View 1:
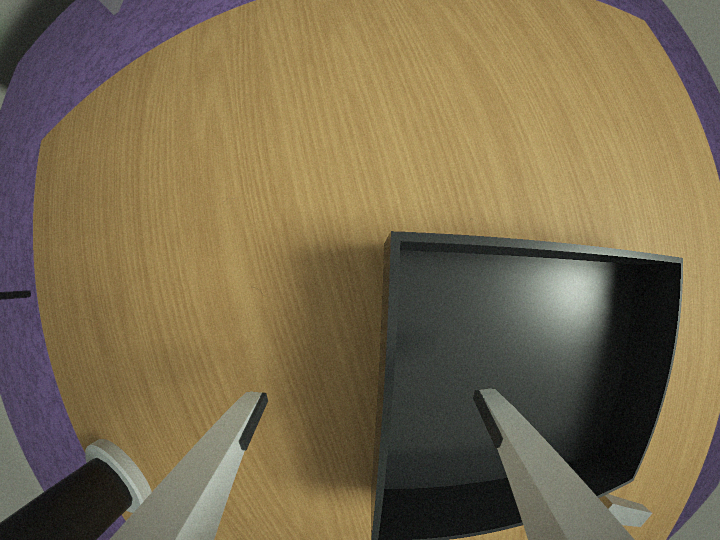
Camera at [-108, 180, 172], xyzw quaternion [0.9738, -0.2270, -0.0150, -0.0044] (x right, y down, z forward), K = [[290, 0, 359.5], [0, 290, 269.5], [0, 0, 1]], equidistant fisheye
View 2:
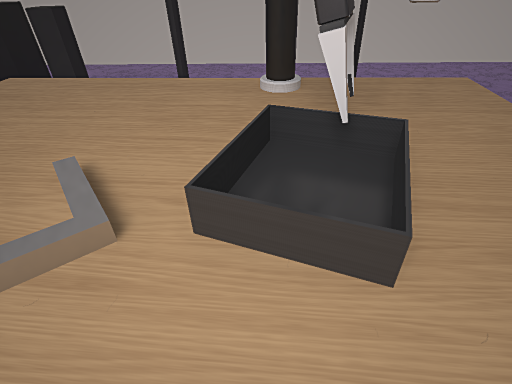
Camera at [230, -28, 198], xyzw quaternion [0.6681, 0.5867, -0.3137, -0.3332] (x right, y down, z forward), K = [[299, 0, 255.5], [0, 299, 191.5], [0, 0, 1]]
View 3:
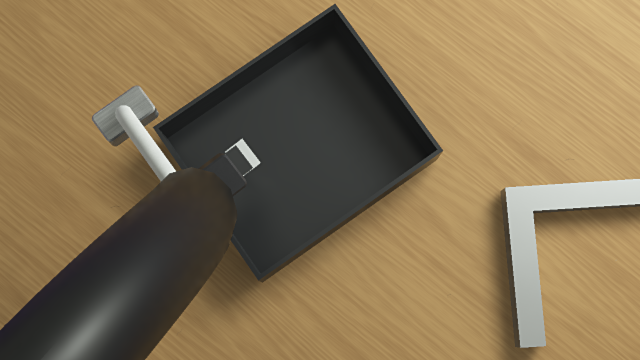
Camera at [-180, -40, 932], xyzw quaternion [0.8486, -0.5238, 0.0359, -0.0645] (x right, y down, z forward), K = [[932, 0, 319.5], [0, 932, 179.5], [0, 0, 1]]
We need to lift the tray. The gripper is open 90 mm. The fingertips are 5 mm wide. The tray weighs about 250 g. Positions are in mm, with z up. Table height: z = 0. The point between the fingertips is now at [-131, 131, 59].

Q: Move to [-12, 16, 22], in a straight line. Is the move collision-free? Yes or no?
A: No
